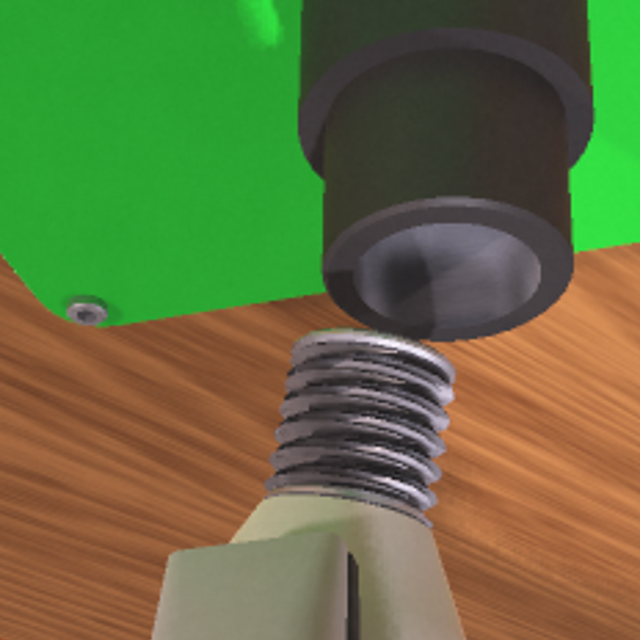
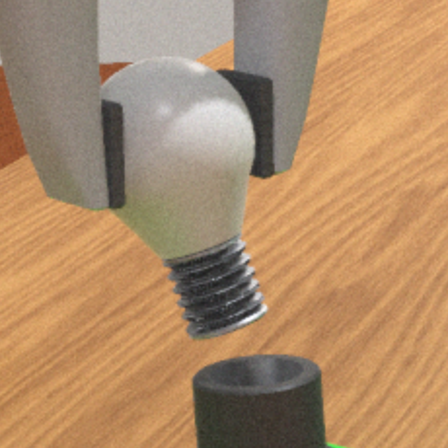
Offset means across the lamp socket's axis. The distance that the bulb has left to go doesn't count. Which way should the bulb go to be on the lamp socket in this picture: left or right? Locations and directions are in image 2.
right
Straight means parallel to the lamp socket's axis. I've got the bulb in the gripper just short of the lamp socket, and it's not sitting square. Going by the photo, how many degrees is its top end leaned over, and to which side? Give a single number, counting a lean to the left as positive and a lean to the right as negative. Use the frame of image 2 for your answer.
14°
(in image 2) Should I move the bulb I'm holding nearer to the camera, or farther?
I should move it nearer.
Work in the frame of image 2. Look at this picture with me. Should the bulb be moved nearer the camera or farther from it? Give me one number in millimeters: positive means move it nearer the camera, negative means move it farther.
+4.0 mm
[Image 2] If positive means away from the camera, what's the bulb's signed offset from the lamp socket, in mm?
+4.0 mm
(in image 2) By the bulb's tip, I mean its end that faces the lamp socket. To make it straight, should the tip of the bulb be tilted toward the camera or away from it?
The tip should be tilted 3° away from the camera.
